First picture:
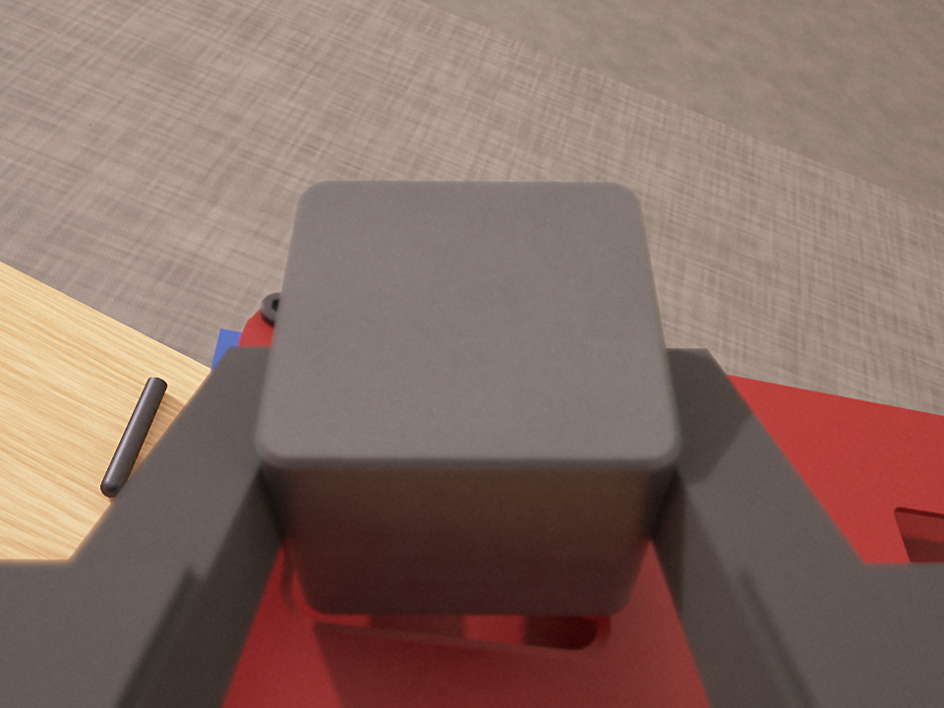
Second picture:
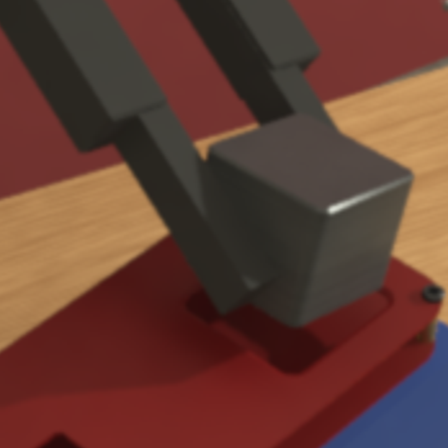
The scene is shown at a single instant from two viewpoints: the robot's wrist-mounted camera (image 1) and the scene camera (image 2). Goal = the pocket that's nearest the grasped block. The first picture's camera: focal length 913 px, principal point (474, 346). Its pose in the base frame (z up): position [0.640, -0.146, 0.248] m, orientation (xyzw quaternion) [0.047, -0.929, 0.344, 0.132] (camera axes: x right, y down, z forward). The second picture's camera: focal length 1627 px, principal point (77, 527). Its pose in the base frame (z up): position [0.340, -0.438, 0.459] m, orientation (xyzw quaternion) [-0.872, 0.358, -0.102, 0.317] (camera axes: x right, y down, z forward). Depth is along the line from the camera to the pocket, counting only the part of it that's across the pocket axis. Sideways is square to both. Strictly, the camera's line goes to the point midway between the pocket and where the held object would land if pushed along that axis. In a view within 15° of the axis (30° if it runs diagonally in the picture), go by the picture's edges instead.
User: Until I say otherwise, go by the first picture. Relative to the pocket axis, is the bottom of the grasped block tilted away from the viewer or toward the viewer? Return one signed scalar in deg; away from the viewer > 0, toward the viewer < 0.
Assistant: +7
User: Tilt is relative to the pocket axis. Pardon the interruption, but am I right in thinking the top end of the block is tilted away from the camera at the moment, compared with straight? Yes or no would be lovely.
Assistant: No
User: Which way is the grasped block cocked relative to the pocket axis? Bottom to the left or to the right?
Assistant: Right
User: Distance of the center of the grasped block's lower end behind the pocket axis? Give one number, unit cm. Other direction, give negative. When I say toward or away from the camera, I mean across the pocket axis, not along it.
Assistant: -0.2
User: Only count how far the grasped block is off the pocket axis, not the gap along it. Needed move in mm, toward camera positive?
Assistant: -2 mm
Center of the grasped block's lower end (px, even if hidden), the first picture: (468, 473)
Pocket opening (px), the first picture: (453, 493)
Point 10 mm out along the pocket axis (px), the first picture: (472, 457)
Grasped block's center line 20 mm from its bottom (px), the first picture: (468, 389)
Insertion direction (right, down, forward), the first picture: [-0.28, 0.63, 0.73]
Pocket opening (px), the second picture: (286, 300)
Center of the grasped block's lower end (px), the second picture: (283, 274)
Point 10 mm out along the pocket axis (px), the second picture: (288, 274)
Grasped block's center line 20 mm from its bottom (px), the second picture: (299, 212)
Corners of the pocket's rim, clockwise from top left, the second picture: (178, 302), (280, 228), (395, 298), (292, 378)
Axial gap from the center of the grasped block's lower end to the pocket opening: 0.9 cm
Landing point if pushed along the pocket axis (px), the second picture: (282, 296)
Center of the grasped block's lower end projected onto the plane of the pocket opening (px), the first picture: (452, 504)
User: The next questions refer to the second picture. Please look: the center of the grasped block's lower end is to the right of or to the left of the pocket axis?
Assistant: Left
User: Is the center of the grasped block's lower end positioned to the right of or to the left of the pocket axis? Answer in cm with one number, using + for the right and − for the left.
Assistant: -0.1
